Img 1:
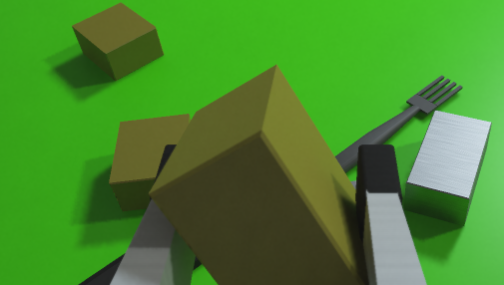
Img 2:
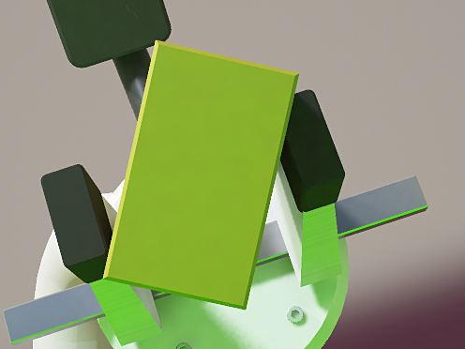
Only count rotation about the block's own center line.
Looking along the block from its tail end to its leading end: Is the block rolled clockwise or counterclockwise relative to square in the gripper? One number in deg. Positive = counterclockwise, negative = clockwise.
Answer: 31
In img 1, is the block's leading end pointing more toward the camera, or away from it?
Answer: Away
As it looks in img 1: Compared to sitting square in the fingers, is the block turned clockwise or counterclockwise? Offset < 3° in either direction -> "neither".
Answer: Counterclockwise
